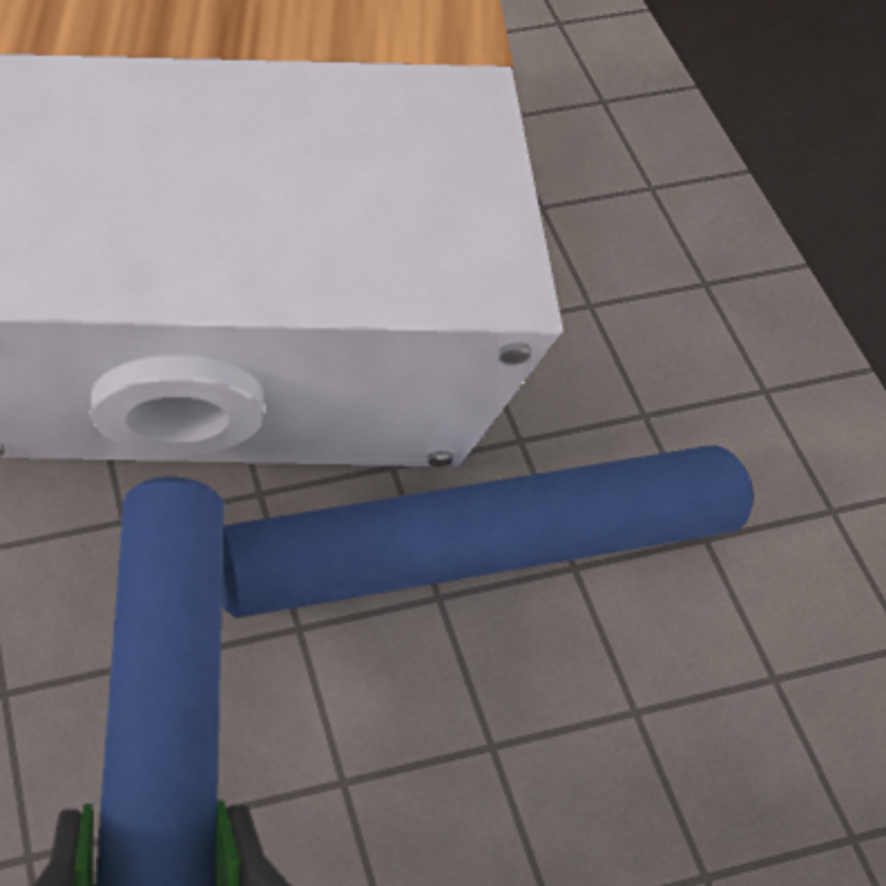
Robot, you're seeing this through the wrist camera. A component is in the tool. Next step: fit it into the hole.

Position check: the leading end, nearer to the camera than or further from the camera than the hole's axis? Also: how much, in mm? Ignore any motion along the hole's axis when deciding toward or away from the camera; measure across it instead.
7.6 mm further
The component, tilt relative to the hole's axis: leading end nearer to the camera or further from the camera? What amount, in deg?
2.2 degrees further
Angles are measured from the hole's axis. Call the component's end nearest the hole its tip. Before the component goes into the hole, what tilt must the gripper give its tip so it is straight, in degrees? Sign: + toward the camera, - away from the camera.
+2.2°
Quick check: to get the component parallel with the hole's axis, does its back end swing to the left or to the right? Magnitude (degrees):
2.1 degrees right
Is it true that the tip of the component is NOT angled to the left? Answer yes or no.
yes
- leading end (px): x=174, y=493
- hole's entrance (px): x=177, y=420
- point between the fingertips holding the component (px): x=154, y=857
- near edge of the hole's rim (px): x=177, y=396
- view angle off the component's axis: 66.1 degrees
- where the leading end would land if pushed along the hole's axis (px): x=174, y=439
